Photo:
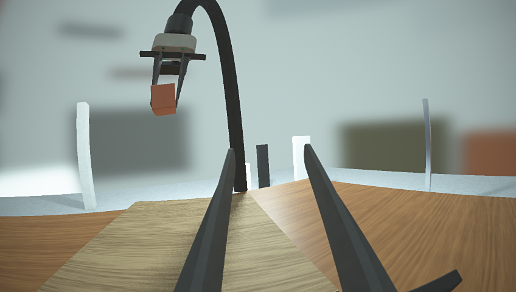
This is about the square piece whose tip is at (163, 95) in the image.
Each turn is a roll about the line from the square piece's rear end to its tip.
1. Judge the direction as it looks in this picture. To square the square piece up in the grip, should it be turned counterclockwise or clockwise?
Clockwise
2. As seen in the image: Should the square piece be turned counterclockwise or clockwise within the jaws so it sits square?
Clockwise
